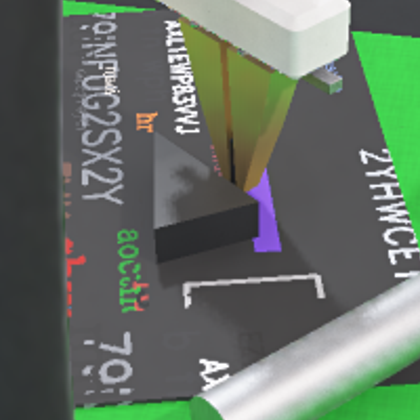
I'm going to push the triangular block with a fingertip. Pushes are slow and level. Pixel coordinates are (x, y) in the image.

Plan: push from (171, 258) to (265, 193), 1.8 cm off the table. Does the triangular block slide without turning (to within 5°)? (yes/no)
no

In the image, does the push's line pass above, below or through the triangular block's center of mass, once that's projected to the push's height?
Below it

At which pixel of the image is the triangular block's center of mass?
(189, 203)
